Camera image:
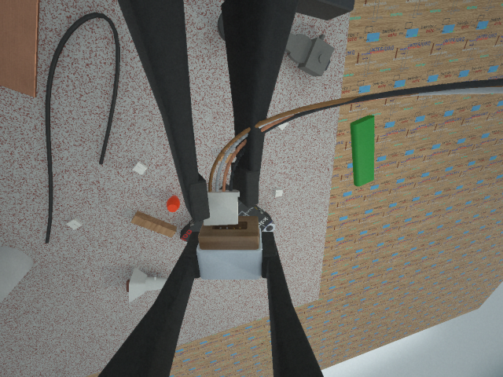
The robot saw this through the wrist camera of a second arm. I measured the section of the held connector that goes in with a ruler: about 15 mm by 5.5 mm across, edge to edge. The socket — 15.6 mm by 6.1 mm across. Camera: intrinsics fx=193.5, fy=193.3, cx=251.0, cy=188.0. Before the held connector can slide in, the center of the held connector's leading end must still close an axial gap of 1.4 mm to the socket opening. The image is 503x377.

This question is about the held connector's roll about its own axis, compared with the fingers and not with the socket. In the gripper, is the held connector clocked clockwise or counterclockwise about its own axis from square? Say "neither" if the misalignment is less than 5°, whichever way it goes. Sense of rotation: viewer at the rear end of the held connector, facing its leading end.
Clockwise
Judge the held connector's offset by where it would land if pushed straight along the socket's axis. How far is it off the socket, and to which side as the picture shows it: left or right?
3.9 mm to the left
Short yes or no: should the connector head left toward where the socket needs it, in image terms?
No
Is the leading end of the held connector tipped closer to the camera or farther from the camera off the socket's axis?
Closer
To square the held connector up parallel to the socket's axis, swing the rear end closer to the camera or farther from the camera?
Closer
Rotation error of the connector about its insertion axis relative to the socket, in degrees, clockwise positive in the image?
-7
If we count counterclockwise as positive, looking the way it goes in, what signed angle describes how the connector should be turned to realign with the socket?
-7°
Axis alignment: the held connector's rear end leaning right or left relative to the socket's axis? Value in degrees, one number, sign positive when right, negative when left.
2
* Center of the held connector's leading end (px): x=221, y=223
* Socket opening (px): x=230, y=225
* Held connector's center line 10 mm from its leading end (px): x=220, y=201
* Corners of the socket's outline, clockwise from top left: x=214, y=221, x=247, y=221, x=247, y=229, x=211, y=229
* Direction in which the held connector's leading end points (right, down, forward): [0.00, 0.98, 0.18]
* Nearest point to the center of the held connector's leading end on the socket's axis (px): x=230, y=222
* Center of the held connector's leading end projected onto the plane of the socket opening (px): x=221, y=225
